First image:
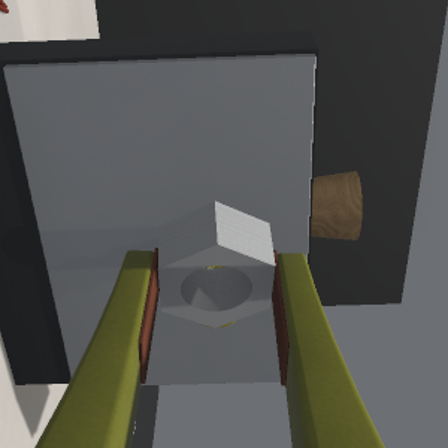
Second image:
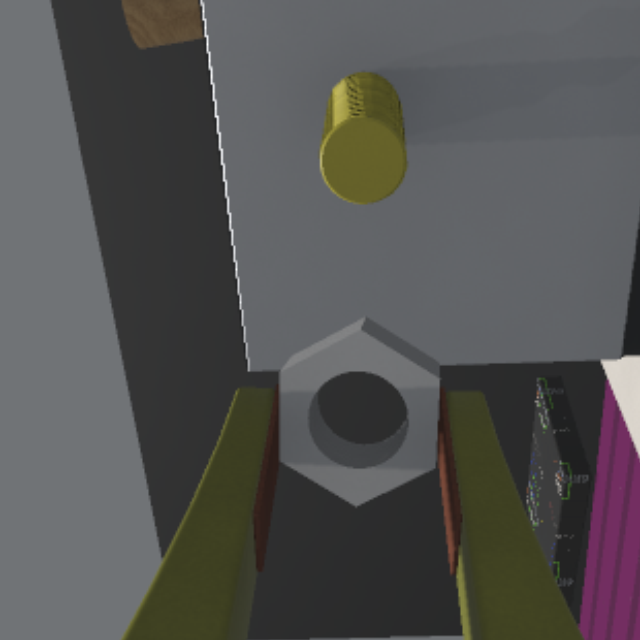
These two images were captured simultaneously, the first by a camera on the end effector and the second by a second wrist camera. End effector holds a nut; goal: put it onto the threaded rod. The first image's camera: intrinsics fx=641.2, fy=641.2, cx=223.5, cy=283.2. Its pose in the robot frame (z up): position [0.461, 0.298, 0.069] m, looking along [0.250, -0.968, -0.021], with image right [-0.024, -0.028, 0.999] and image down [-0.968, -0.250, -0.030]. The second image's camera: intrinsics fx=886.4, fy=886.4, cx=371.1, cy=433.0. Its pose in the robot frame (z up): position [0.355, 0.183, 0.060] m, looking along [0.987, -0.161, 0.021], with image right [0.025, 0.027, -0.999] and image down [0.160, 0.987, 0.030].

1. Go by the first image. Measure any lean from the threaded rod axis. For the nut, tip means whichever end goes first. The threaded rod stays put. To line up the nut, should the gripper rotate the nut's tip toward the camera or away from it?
Rotate the tip 16.8° away from the camera.
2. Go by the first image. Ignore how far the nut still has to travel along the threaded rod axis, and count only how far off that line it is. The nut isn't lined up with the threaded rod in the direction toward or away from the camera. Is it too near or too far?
Too near
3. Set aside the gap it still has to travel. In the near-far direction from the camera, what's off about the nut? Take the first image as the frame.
It's too near the camera.
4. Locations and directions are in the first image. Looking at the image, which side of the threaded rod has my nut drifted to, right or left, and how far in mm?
Left, 1.1 mm
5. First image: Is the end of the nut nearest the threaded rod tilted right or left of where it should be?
left
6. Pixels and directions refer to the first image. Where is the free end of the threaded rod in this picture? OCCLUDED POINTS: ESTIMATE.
(216, 308)
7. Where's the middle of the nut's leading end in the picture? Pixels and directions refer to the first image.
(213, 245)
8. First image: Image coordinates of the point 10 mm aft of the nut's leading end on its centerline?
(215, 277)
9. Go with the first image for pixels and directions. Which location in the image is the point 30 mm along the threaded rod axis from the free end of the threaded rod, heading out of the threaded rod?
(215, 375)
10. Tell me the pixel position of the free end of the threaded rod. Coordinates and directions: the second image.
(363, 162)
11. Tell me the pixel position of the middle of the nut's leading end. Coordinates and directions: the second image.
(364, 400)
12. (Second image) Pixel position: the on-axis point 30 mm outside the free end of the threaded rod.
(361, 221)
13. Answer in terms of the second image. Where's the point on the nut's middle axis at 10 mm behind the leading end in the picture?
(359, 414)
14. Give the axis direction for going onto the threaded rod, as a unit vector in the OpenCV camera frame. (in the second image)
[0.00, -0.55, 0.84]
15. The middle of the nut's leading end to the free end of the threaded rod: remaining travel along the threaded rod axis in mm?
23.2 mm
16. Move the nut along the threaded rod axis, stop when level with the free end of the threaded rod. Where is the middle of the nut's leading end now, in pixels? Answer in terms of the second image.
(364, 339)
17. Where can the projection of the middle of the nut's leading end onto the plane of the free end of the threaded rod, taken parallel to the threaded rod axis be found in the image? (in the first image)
(214, 203)
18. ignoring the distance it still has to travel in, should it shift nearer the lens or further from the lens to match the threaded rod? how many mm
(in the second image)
nearer the lens, 34.9 mm
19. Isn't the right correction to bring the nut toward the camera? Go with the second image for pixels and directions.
Yes
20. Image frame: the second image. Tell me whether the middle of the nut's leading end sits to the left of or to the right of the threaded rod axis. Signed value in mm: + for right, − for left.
1.0
